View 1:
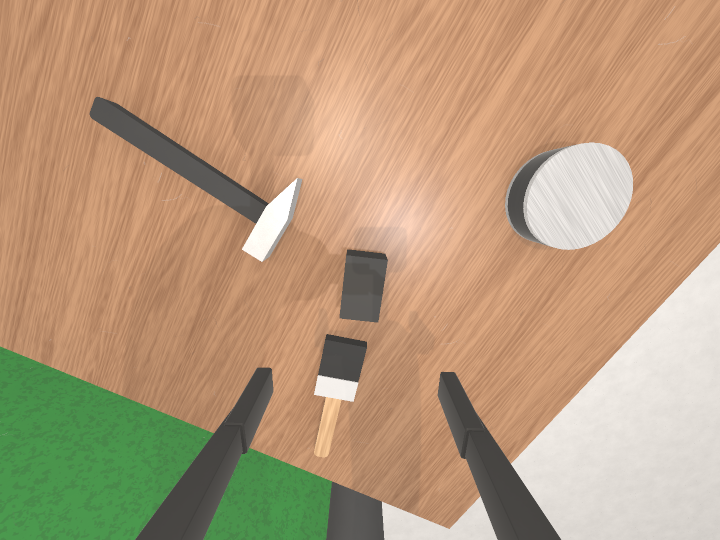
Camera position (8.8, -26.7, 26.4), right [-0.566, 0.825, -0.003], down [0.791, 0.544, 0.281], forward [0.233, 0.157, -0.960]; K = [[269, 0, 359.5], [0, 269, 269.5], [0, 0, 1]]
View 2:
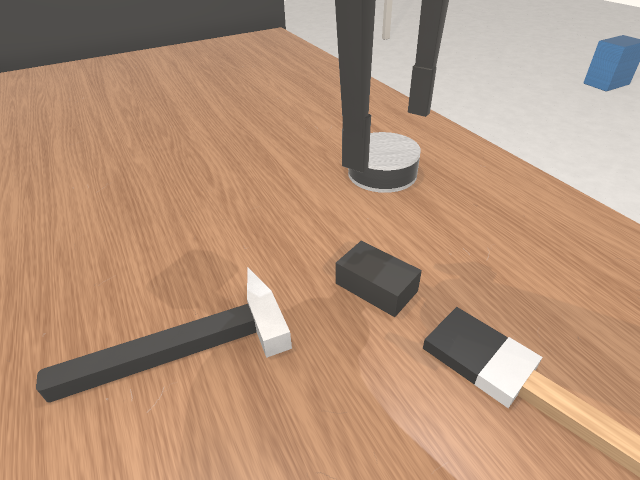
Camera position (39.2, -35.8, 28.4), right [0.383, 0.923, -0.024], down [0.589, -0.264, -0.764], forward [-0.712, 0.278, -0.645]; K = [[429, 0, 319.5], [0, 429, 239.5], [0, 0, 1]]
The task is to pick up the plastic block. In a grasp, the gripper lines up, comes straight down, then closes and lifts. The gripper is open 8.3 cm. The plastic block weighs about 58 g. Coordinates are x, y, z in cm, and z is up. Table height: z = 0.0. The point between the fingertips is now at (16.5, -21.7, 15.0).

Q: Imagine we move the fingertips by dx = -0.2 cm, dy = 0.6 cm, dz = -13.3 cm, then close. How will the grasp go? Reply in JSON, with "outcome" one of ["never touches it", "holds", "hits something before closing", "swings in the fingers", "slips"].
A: {"outcome": "holds"}

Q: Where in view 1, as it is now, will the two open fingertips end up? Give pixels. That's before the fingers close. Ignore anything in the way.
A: (322, 290) and (407, 292)

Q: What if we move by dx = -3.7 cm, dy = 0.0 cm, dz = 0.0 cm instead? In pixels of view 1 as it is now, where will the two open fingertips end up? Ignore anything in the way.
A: (311, 325) and (488, 329)

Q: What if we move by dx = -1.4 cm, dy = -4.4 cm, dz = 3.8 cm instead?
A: (141, 363) and (394, 369)
